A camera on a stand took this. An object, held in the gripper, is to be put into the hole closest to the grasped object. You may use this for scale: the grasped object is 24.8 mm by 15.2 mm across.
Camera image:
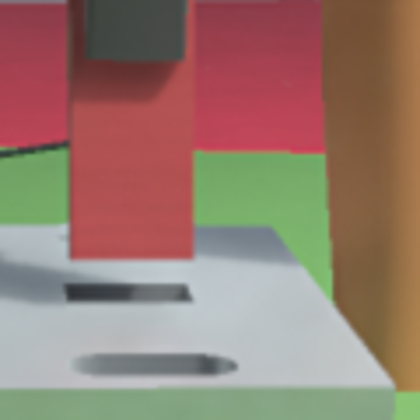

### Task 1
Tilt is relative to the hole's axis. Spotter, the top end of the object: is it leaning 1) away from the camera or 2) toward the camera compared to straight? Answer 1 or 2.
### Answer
1
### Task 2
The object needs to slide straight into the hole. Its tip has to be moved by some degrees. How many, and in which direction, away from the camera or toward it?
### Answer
11 degrees, away from the camera.
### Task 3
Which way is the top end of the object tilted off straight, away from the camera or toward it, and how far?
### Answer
Away from the camera, 11 degrees
